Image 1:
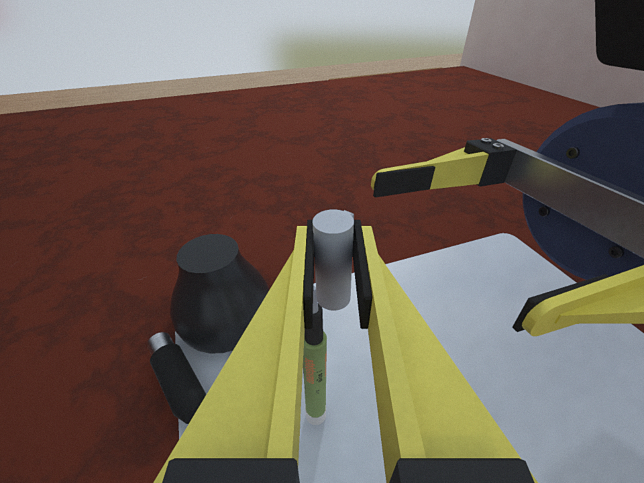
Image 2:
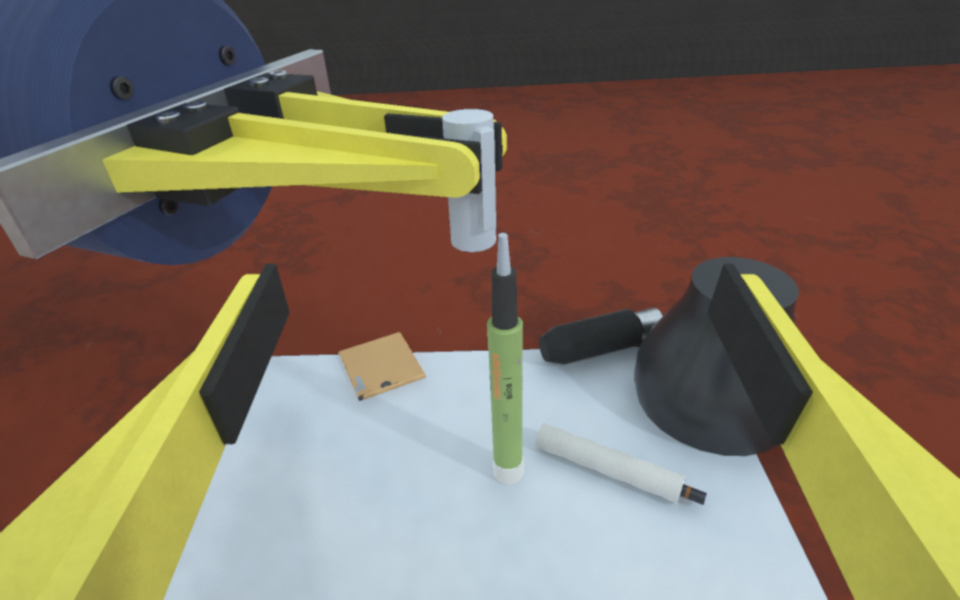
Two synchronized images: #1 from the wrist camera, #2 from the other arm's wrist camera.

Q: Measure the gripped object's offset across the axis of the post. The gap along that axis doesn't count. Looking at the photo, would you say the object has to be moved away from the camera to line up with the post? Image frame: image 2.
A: Yes

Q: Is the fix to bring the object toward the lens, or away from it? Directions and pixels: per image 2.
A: Away from the lens, 4.4 mm.

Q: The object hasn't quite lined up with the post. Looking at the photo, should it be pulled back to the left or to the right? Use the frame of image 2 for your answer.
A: It should be pulled back to the right.

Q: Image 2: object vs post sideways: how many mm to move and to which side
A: 7.3 mm, right

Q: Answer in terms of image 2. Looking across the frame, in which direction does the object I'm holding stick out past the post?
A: To the left.
